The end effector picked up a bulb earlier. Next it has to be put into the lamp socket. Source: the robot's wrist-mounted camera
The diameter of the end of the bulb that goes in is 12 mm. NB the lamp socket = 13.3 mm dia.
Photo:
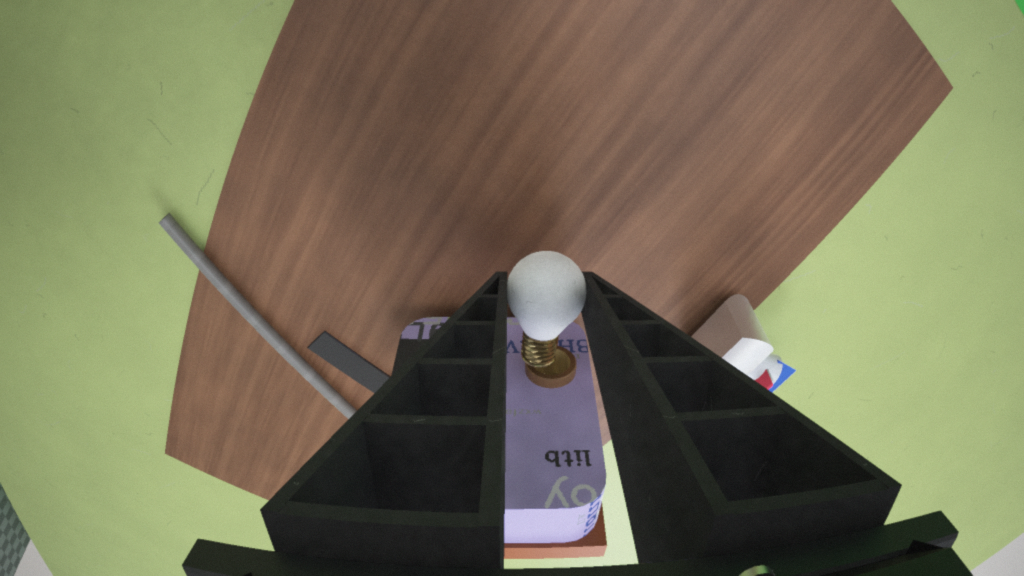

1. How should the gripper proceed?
Swing the bulb's back end 4° left and 2° to the near side, pivoting on its leading end. Shift the bulb 0.5 cm right and 0.2 cm to the far side. Then push it straight in.
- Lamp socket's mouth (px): [551, 361]
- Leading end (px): [537, 356]
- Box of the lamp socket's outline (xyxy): [531, 348, 570, 374]
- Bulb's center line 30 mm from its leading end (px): [547, 282]
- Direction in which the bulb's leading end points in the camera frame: [-0.07, 0.83, 0.56]
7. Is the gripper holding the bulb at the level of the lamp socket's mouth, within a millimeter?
No
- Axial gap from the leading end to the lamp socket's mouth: 0.4 cm
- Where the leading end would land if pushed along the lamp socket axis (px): [537, 365]
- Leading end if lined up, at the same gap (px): [551, 352]
